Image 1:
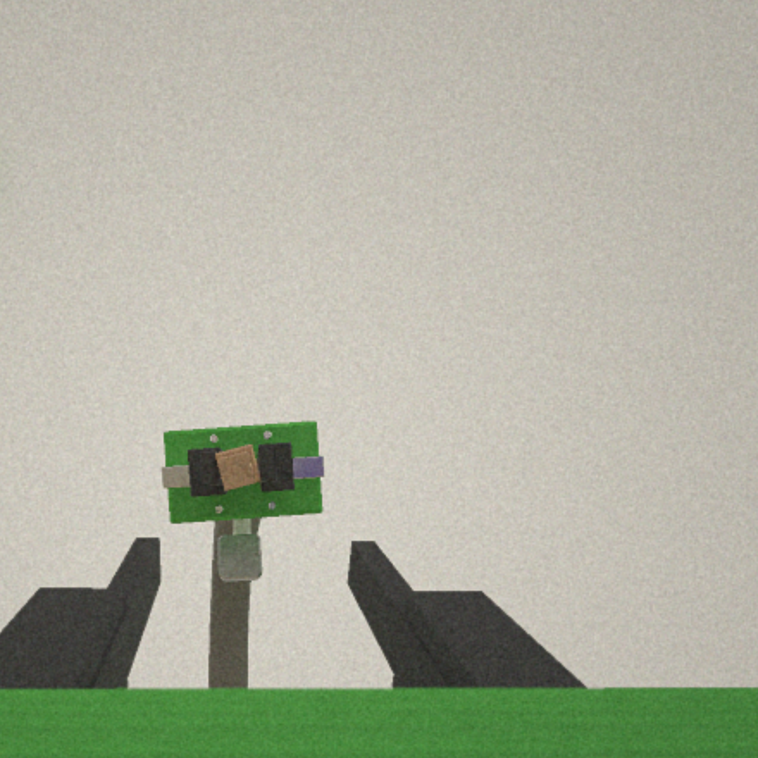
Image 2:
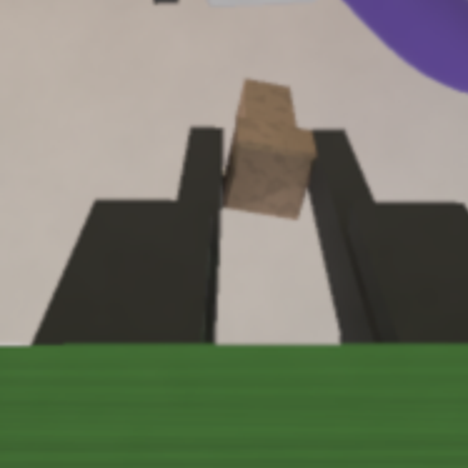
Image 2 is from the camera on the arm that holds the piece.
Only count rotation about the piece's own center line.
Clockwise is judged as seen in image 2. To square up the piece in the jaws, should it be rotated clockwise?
no
